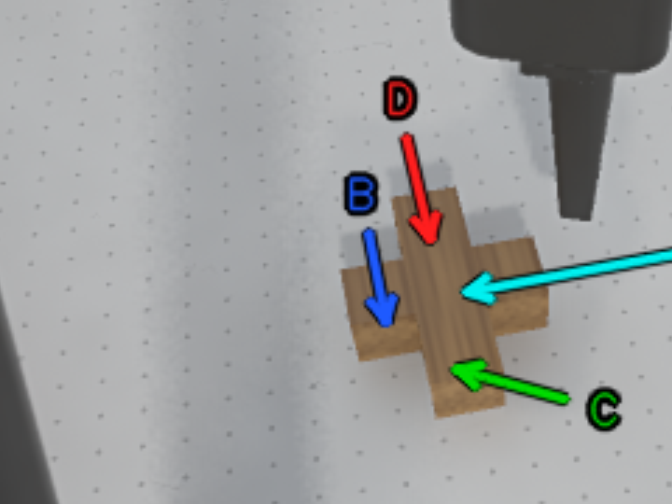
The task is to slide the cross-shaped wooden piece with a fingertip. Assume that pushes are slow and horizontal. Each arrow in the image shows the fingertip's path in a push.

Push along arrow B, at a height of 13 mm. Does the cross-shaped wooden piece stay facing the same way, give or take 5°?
No.
